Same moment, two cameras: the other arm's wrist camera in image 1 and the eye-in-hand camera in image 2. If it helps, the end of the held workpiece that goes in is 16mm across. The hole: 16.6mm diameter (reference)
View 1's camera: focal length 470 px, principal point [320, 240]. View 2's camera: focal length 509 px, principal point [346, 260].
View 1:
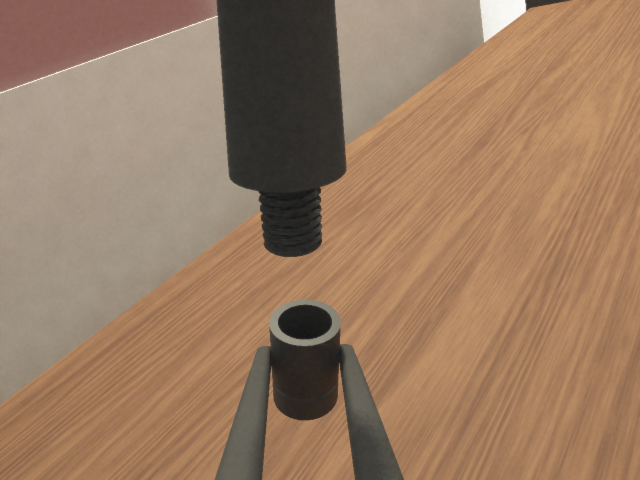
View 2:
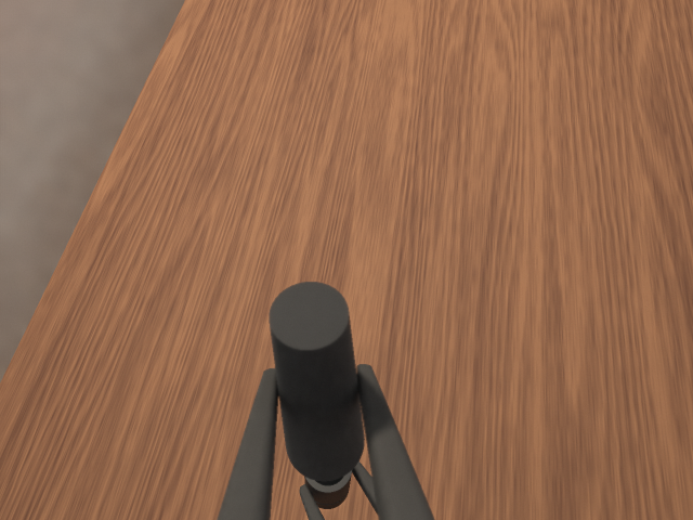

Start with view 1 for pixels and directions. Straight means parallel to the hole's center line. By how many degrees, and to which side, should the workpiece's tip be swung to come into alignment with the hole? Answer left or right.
3 degrees, left

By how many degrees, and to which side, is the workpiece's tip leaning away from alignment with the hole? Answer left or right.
3 degrees, right

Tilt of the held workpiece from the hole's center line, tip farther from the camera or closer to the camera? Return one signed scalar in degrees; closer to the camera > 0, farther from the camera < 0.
1

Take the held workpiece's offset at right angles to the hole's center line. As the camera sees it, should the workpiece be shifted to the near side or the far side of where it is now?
the far side

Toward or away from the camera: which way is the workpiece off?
Toward the camera

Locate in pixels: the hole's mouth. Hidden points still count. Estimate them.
[305, 321]

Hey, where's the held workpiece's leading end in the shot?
[293, 243]

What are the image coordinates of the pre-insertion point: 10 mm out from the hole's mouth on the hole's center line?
[304, 294]

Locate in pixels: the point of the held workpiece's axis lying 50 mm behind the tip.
[278, 40]

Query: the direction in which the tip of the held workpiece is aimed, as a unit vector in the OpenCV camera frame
[0.03, 0.88, 0.48]

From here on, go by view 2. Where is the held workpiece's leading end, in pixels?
[327, 457]

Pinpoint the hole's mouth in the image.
[328, 466]

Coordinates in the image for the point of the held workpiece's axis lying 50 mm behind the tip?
[321, 408]

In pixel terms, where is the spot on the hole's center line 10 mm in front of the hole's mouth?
[328, 459]

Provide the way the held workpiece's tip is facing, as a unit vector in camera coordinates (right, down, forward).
[0.01, 0.61, 0.79]

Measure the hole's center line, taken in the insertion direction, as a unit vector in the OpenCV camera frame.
[-0.04, 0.62, 0.78]

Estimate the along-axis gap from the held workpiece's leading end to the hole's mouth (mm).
30 mm

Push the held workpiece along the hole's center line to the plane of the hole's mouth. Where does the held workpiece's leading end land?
[326, 478]

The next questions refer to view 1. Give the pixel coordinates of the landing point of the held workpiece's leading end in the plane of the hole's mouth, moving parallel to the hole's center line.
[295, 330]
